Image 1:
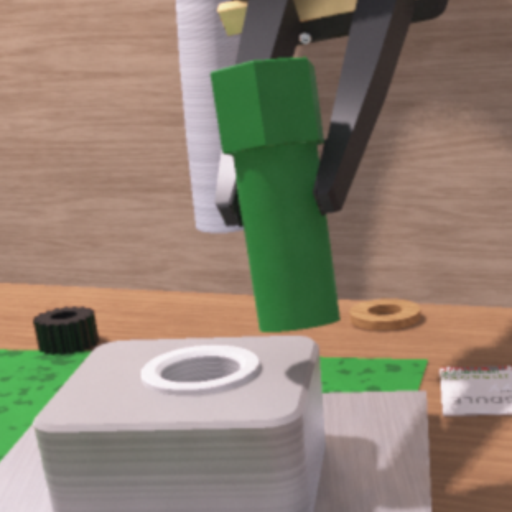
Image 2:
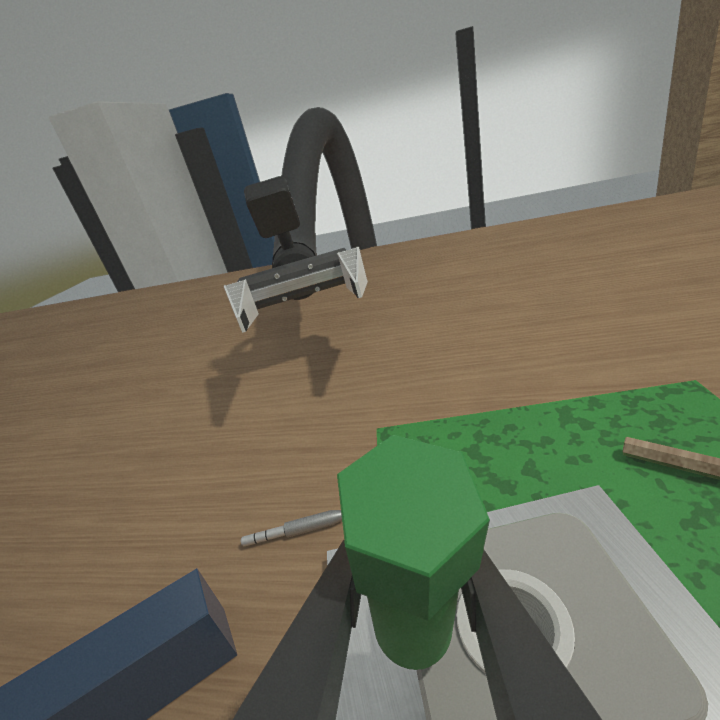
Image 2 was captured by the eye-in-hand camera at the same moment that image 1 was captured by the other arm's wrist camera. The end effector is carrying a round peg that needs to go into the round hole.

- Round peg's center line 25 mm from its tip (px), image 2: (411, 594)
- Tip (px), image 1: (300, 325)
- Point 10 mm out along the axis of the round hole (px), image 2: (511, 605)
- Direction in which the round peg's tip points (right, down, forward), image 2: [0.09, 0.76, 0.64]
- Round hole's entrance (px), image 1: (200, 365)
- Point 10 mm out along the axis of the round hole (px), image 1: (196, 338)
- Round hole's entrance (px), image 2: (512, 620)
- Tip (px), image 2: (412, 622)
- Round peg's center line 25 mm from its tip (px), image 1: (289, 249)
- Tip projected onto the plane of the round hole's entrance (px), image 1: (302, 363)
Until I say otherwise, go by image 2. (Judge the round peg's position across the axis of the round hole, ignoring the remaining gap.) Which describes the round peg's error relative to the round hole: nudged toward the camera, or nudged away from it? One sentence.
It's nudged toward the camera.
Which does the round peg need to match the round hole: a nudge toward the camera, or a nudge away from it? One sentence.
It needs a nudge away from the camera.
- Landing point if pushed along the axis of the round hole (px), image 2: (418, 642)
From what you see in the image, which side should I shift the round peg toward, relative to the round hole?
The right
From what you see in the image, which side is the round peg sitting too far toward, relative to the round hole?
The left
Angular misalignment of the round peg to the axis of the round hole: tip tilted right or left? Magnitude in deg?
7° left
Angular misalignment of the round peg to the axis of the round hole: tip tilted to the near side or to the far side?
Far side
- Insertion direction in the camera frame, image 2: [0.21, 0.85, 0.48]
